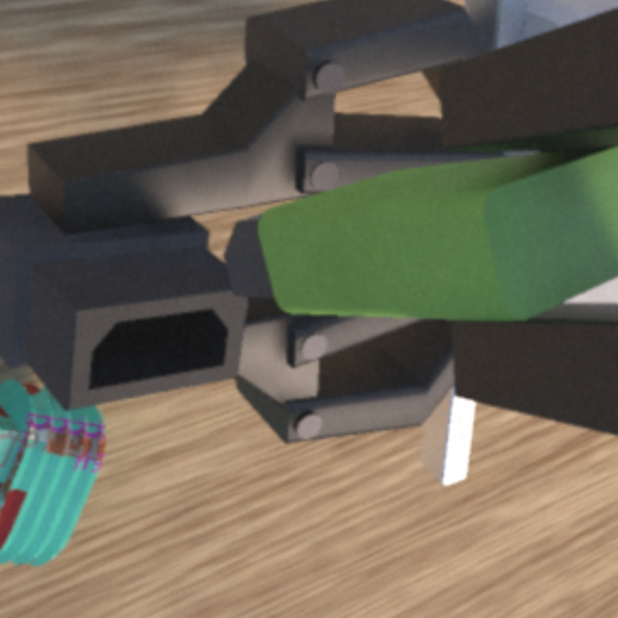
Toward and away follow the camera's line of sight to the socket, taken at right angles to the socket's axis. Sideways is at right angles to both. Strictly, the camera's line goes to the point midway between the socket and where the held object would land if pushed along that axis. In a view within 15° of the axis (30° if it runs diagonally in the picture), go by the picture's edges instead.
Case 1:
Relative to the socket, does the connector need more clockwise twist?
Yes.
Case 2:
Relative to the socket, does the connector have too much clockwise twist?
No.
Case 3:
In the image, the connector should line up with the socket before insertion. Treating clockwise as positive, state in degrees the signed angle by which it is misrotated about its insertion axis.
-10.4°
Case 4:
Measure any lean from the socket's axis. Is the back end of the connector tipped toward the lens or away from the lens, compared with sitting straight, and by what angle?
Toward the lens, 16.5°
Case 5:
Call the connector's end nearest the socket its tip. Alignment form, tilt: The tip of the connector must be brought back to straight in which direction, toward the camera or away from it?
The tip must be brought back 16.5° toward the camera.
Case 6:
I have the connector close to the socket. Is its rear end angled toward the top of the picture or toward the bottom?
Top
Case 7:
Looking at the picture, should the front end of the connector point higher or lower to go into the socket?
higher
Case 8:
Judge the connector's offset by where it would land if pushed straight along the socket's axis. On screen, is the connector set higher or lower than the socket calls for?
higher
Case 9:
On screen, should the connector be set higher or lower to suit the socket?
lower
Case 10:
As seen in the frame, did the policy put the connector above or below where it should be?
Above
